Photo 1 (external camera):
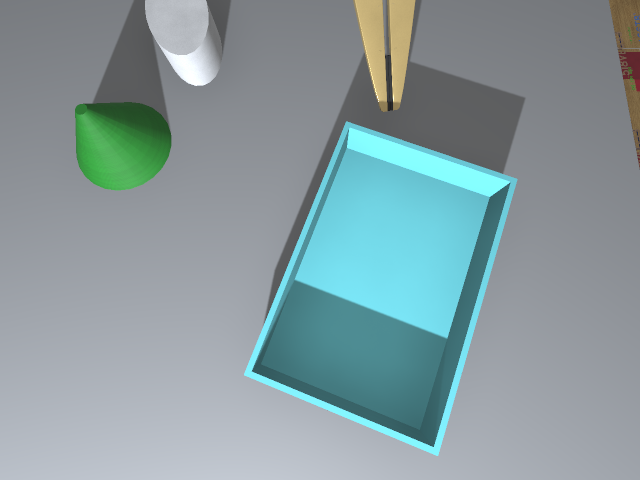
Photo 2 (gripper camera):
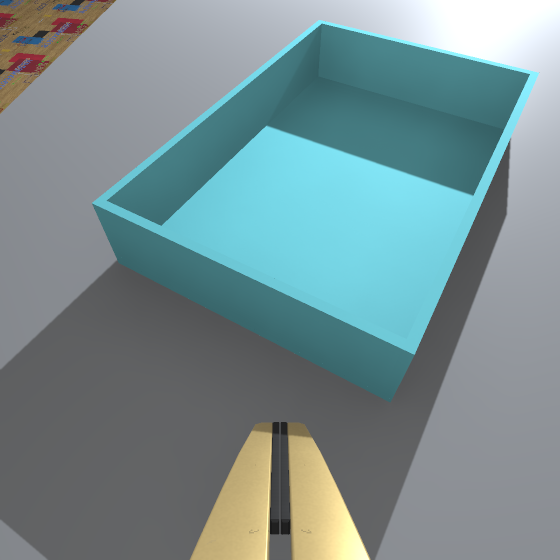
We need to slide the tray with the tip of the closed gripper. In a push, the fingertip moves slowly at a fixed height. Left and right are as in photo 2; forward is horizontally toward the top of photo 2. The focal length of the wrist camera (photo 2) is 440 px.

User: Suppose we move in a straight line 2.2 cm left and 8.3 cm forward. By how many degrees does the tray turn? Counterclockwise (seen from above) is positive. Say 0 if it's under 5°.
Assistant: -13

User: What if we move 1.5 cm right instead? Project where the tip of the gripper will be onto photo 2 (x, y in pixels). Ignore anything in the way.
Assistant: (326, 427)
